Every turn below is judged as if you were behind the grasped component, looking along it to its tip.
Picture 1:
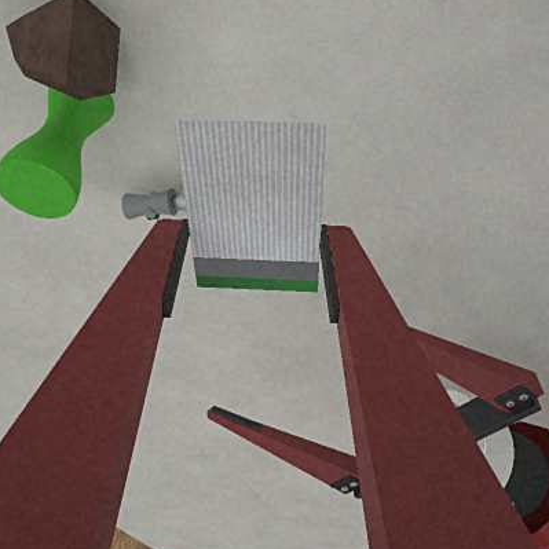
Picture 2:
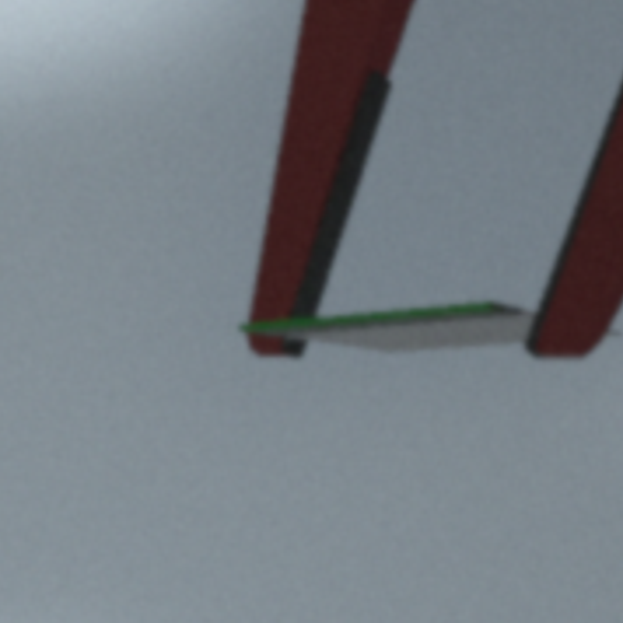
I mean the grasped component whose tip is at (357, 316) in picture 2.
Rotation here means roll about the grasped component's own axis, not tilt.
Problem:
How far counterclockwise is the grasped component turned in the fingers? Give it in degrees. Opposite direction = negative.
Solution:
-4
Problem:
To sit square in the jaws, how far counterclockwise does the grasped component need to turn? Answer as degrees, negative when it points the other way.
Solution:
+4
